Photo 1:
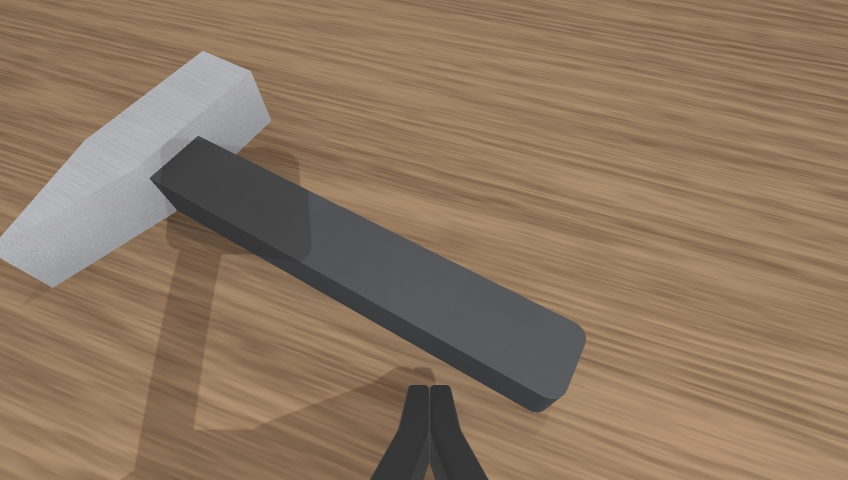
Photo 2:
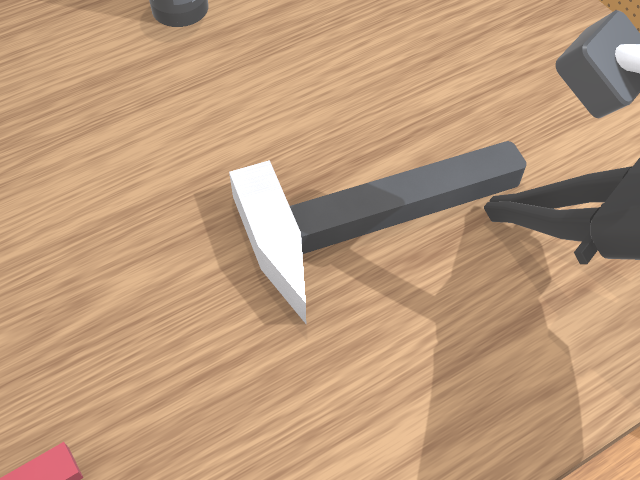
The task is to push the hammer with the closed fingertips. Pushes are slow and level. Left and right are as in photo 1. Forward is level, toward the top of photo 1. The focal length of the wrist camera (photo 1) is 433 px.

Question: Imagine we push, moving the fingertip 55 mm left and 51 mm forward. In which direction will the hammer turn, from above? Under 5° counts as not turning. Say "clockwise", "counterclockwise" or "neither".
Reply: neither

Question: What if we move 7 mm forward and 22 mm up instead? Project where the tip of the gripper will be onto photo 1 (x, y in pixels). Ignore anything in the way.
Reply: [429, 364]

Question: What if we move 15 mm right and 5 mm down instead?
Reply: [473, 406]

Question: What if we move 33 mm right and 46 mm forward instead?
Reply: [515, 278]

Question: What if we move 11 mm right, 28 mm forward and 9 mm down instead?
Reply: [458, 332]
